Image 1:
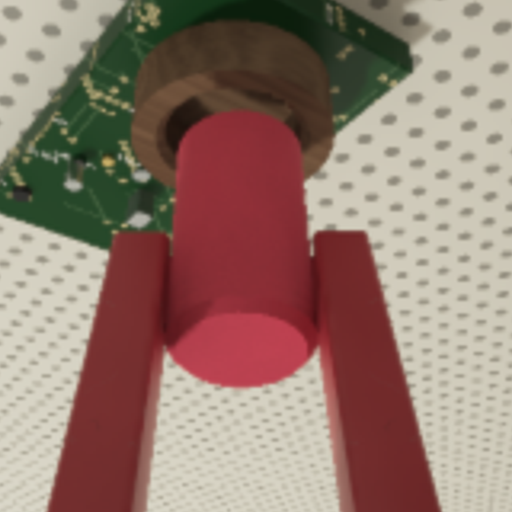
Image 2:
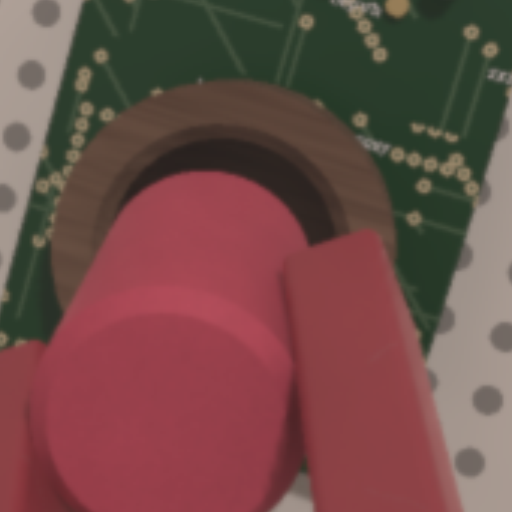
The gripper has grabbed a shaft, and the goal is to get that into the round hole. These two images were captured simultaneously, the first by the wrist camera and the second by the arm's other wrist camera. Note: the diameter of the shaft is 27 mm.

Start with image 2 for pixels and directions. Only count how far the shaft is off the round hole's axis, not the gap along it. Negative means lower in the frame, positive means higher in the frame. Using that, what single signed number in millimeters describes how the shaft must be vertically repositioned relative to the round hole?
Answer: +1 mm
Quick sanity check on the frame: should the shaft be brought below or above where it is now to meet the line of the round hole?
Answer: Above
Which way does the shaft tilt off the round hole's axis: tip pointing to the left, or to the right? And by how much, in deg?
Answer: 3 degrees left
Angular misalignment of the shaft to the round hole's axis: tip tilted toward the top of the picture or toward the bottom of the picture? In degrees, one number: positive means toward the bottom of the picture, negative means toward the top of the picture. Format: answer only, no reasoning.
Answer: -8
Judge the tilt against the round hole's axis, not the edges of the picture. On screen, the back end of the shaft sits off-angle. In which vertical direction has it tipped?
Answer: Down
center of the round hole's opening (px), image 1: (232, 141)
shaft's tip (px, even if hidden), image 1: (239, 152)
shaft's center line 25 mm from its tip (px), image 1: (240, 237)
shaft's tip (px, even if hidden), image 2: (207, 269)
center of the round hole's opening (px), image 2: (220, 255)
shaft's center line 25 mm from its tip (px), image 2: (190, 334)
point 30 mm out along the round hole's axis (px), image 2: (187, 293)
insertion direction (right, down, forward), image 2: [0.17, -0.08, 0.98]
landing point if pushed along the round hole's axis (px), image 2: (211, 265)
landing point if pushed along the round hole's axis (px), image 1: (239, 139)
